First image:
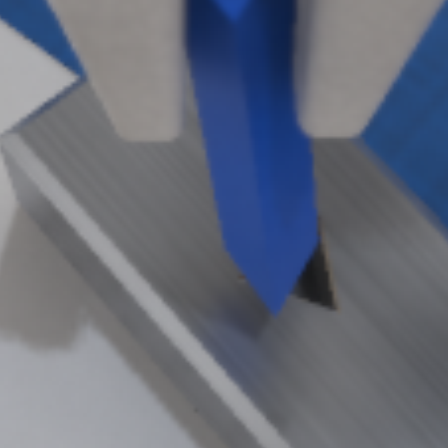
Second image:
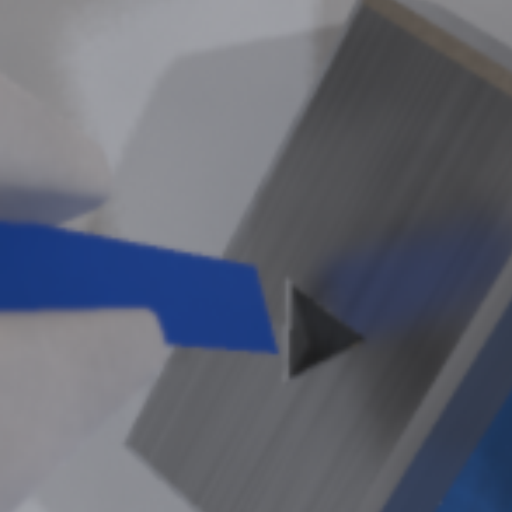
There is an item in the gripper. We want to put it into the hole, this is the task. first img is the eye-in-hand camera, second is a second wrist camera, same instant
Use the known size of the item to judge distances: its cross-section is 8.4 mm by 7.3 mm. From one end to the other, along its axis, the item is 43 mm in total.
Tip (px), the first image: x=272, y=269
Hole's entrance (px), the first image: x=299, y=269
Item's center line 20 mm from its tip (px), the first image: x=257, y=151
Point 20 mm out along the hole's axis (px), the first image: x=311, y=181
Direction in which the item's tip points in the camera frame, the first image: [0.15, 0.43, 0.89]
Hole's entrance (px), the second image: x=311, y=334
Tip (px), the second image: x=244, y=317
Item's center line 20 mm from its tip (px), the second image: x=124, y=303
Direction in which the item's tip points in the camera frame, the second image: [0.49, 0.08, 0.87]
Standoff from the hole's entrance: 7 mm
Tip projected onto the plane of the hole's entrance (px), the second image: x=282, y=313
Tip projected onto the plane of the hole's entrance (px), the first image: x=270, y=294

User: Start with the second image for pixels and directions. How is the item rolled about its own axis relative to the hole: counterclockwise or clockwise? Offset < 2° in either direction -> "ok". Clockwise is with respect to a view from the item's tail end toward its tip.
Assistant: Clockwise

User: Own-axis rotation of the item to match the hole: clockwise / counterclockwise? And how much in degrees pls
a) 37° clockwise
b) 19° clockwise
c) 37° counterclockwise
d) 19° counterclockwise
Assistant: c

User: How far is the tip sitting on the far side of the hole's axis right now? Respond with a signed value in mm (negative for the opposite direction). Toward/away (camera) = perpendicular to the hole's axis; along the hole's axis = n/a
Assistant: +3

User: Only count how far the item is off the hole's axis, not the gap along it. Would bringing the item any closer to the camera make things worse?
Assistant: No

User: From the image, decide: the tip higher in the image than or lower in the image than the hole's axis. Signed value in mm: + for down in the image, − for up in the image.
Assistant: -2

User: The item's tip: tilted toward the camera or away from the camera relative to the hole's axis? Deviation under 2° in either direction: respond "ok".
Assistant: Away

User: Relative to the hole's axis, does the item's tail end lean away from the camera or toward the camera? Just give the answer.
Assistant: Toward
